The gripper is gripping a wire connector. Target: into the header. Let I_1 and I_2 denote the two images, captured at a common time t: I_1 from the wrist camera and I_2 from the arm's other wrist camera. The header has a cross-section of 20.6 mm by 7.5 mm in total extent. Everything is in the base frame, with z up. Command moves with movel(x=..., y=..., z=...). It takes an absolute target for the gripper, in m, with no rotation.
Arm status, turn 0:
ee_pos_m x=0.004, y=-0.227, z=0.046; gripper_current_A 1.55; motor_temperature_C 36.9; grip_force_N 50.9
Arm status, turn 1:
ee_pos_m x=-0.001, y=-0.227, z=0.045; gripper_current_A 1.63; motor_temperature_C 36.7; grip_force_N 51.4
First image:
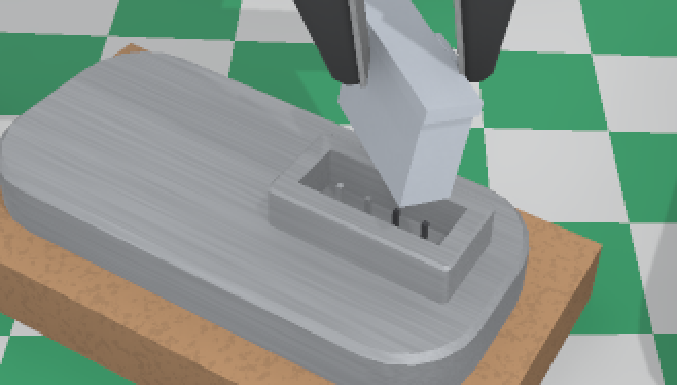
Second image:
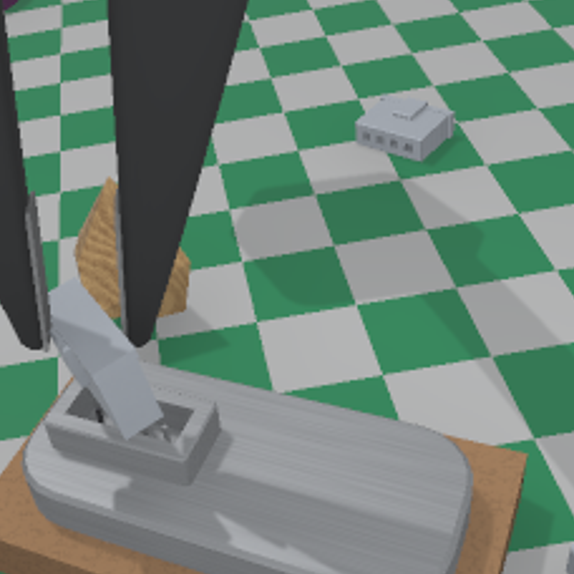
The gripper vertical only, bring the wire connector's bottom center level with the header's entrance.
movel(x=-0.001, y=-0.227, z=0.039)
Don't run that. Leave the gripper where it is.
movel(x=-0.001, y=-0.227, z=0.045)
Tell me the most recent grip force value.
51.4 N
